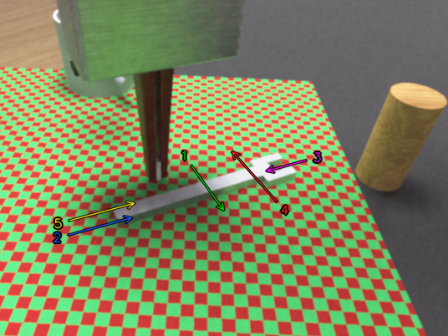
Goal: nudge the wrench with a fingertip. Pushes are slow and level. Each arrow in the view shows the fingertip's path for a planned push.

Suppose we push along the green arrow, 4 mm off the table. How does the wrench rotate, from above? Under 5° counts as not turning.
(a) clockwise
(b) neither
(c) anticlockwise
c
